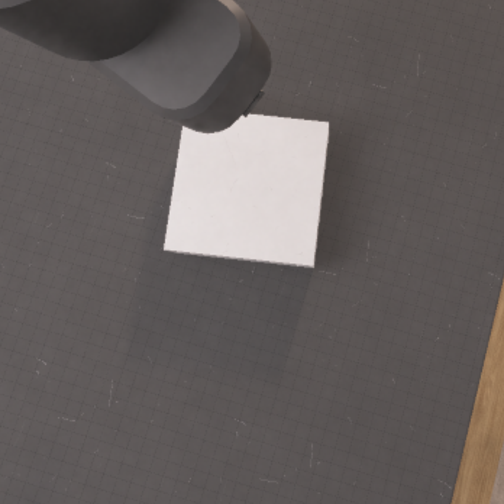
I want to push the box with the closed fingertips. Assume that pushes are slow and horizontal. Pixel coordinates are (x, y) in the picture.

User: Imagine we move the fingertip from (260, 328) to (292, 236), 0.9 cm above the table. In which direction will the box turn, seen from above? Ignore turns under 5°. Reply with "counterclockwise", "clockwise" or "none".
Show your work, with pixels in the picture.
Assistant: In the picture, it goes mostly up.
The center of mass is at (251, 189).
The push's line passes right of the center of mass.
Pushing up, right of the center of mass, turns it counterclockwise.
Answer: counterclockwise
